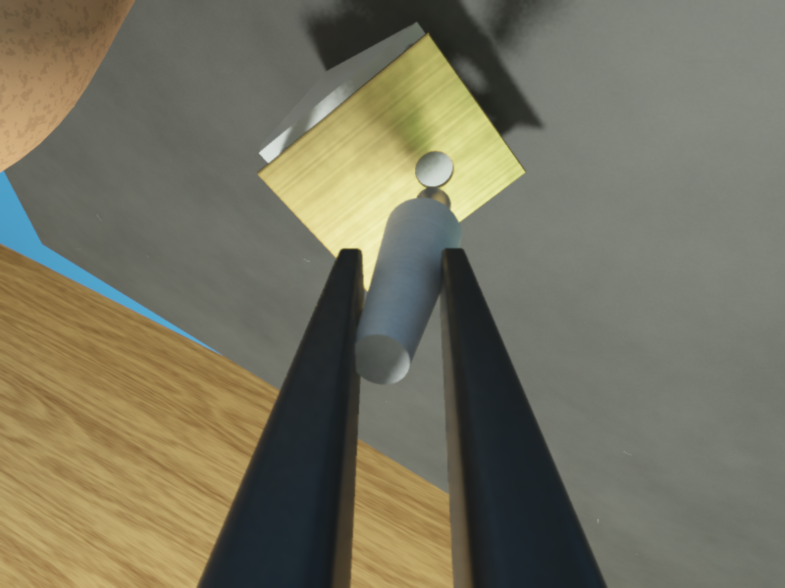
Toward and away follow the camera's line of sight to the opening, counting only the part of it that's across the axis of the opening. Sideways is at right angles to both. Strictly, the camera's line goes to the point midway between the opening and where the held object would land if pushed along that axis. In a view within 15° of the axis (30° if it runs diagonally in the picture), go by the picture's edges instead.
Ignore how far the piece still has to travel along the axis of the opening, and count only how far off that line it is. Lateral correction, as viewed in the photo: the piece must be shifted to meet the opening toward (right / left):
Right

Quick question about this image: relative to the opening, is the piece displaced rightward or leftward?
It's displaced leftward.

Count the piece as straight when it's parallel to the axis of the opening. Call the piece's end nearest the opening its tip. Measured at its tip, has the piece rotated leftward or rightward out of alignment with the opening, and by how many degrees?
Rightward, 15.2°

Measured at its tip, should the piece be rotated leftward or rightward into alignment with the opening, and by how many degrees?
Leftward, 15.2°

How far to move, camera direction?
1.4 mm toward the camera.

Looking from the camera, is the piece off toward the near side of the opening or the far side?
Far side
